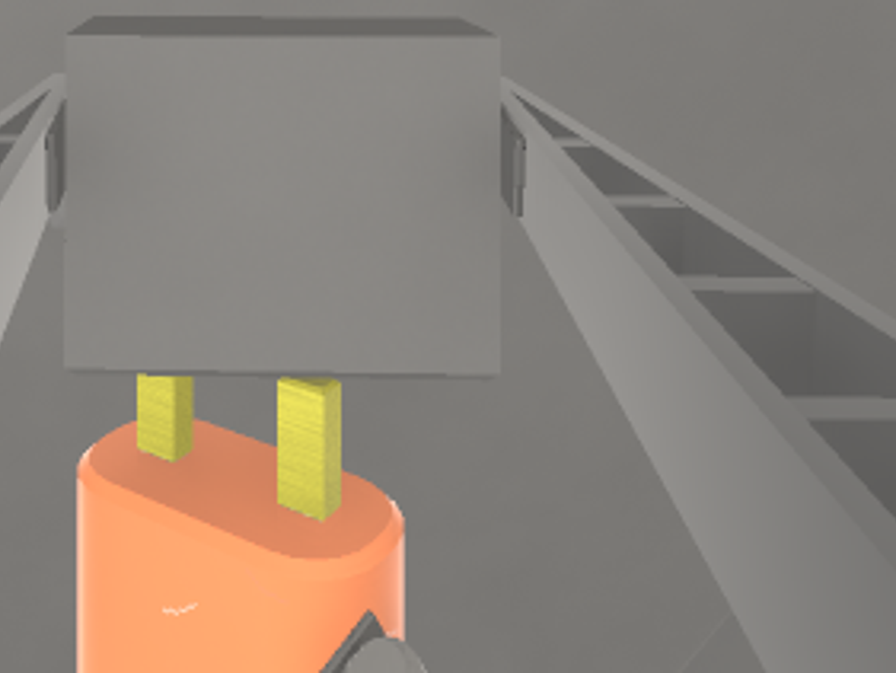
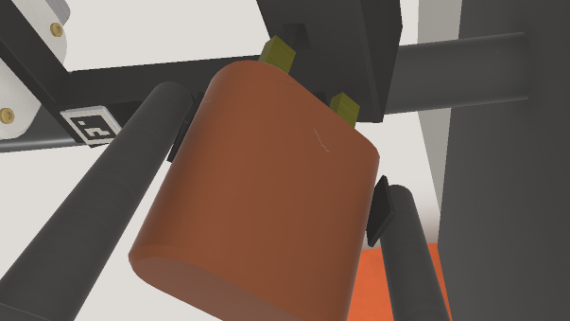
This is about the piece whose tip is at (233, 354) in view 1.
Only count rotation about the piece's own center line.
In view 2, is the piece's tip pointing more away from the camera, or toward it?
away
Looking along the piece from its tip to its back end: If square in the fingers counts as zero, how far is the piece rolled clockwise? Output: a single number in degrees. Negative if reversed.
-19
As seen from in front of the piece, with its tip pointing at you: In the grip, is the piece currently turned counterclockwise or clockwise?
counterclockwise
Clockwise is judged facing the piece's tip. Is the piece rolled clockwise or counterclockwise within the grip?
counterclockwise
